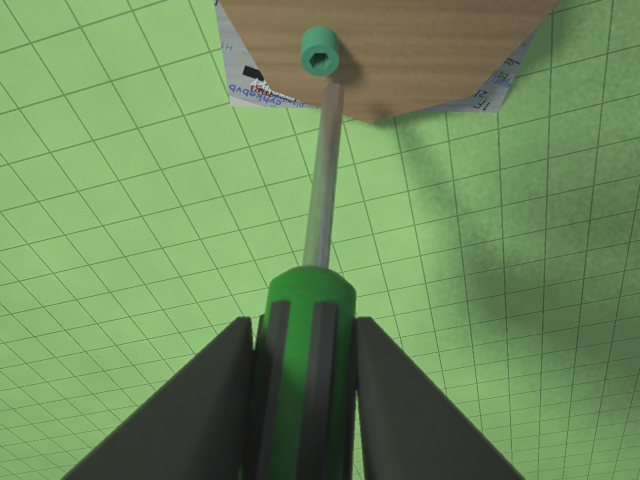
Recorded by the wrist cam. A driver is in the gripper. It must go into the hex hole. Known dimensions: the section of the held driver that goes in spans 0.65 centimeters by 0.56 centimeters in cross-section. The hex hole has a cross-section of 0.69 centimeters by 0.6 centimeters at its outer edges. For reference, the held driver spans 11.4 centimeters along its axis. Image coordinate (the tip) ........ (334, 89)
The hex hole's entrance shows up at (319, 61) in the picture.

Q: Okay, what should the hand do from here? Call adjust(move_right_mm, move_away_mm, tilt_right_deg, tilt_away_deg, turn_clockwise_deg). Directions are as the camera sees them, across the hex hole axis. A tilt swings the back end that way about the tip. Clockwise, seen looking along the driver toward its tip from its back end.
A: adjust(-4.2, -4.1, 5, 1, 2)
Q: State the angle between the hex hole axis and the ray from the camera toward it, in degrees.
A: 39 degrees
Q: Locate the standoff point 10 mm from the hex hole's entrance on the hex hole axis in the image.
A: (320, 83)
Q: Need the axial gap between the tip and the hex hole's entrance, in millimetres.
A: 8 mm
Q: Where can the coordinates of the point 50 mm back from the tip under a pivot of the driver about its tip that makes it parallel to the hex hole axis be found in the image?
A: (338, 228)
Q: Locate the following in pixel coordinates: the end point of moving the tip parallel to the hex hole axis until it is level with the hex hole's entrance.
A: (333, 71)
